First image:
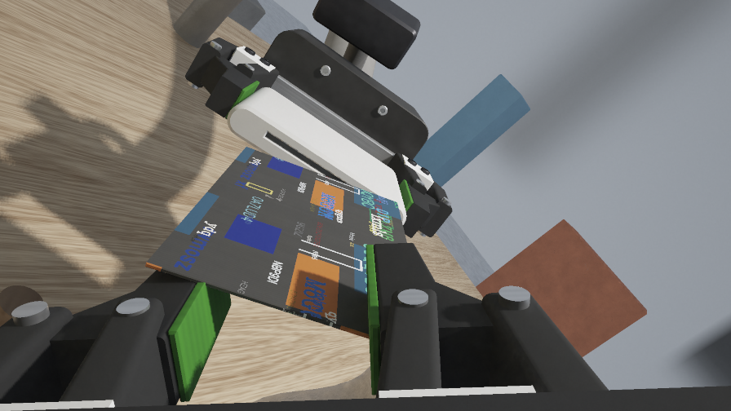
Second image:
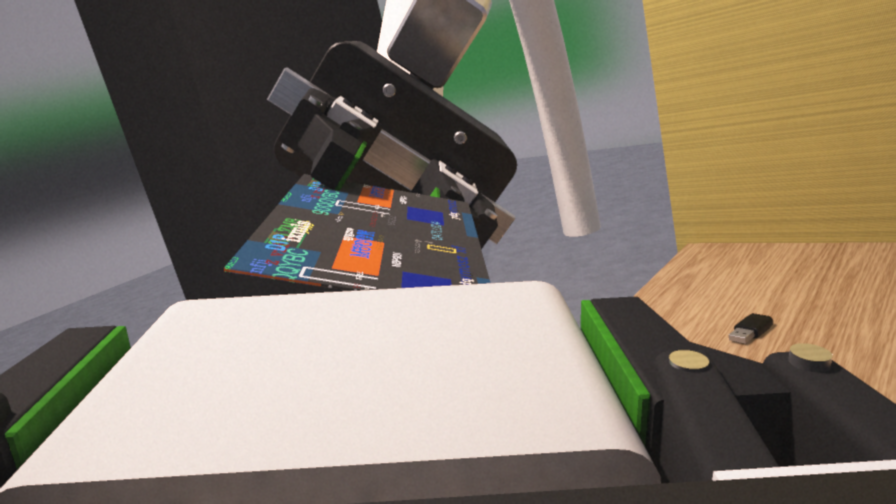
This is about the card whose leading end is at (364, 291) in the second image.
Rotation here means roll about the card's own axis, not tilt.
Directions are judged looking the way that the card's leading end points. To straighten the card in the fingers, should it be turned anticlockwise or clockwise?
anticlockwise

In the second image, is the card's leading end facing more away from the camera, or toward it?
toward

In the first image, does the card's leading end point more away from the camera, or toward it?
away

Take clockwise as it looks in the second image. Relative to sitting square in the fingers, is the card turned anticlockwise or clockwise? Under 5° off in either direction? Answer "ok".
anticlockwise

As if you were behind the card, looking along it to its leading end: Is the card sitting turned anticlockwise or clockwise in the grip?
clockwise
